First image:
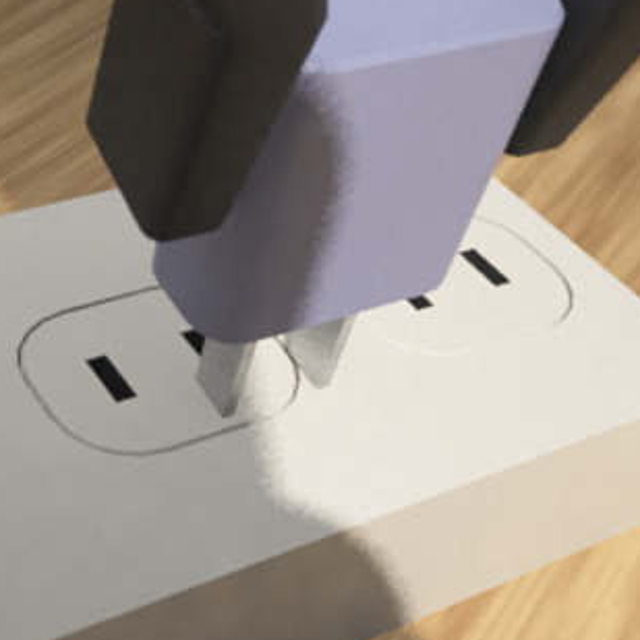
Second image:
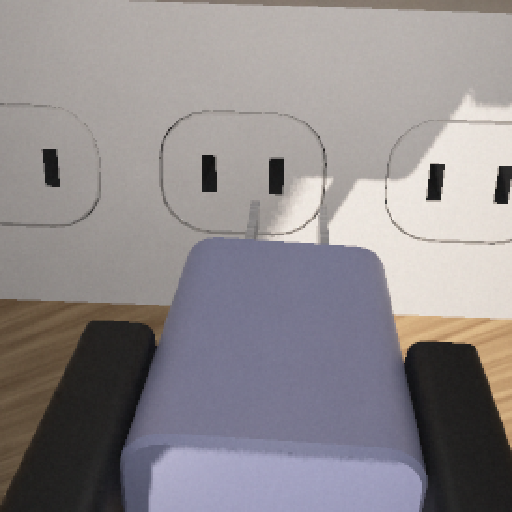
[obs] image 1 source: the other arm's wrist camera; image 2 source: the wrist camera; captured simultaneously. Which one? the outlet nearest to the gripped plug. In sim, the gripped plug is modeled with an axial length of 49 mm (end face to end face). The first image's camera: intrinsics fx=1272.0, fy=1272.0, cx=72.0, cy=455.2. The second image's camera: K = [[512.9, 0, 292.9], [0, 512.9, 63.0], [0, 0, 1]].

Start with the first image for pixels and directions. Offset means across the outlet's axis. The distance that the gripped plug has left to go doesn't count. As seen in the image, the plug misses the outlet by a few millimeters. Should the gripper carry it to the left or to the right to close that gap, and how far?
To the left, 11.8 mm
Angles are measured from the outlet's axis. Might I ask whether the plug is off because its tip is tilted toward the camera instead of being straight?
No
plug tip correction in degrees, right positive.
2.5
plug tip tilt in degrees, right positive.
-2.5
